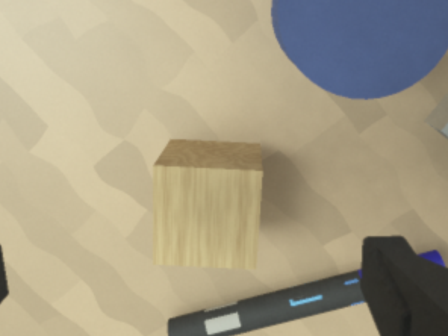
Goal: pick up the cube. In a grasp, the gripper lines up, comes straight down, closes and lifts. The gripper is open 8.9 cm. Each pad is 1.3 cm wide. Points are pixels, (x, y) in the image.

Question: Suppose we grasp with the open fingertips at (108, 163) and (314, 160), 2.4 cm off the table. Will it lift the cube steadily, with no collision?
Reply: Yes
